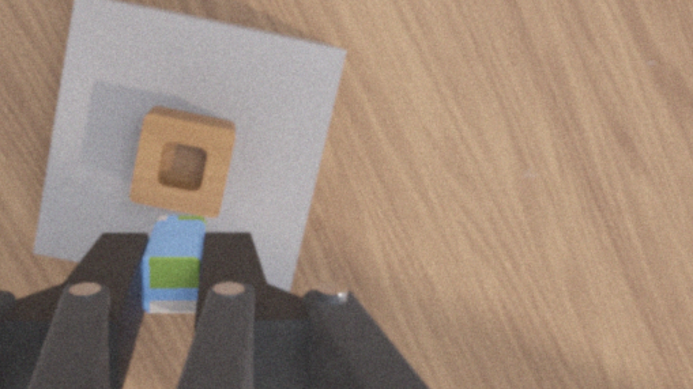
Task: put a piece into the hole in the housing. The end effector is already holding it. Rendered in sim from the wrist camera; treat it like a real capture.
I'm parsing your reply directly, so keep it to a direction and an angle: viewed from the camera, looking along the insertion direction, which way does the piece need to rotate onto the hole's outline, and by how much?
clockwise 12°

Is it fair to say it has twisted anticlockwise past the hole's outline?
Yes

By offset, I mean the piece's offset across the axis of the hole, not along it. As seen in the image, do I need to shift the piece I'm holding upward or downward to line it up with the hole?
upward
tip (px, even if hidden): (181, 239)
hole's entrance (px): (182, 166)
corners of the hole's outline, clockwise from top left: (163, 140), (209, 149), (200, 192), (155, 184)
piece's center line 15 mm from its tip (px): (176, 264)
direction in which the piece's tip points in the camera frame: [0.00, -0.18, 0.98]
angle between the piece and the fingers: 0°
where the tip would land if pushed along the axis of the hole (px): (191, 190)
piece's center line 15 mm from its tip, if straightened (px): (176, 264)
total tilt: 0°
